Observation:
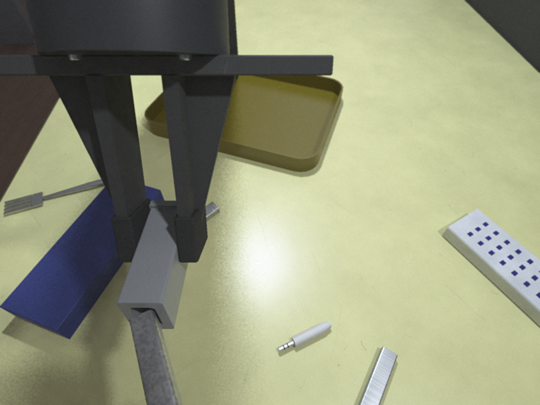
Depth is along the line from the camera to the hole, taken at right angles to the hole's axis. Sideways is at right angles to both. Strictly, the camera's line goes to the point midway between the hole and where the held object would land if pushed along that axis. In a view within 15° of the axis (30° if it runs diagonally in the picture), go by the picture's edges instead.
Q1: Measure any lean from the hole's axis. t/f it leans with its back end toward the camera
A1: true
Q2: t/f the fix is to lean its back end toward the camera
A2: false
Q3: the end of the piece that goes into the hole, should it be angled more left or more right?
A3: right
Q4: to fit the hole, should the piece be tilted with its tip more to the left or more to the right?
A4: right
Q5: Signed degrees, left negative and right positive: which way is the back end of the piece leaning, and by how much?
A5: +24°
